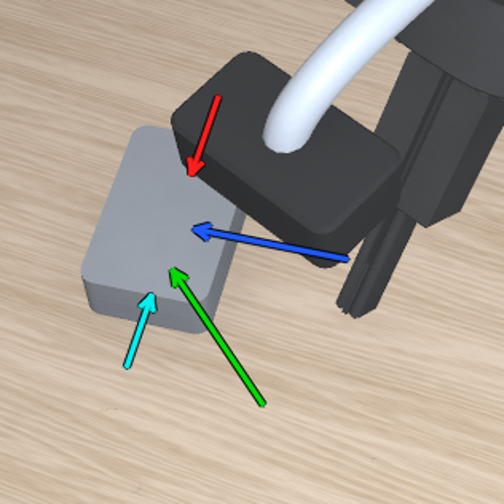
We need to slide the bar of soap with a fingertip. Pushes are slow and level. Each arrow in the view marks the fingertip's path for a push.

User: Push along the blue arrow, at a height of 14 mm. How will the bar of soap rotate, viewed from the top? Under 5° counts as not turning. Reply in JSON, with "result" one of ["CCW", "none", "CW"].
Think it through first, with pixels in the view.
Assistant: The push goes from (346, 259) to (195, 229).
In the view, it goes mostly left.
The center of mass is at (171, 227).
The push's line passes through the center of mass.
Pushing left, through the center of mass, slides it with almost no turn.
Answer: {"result": "none"}
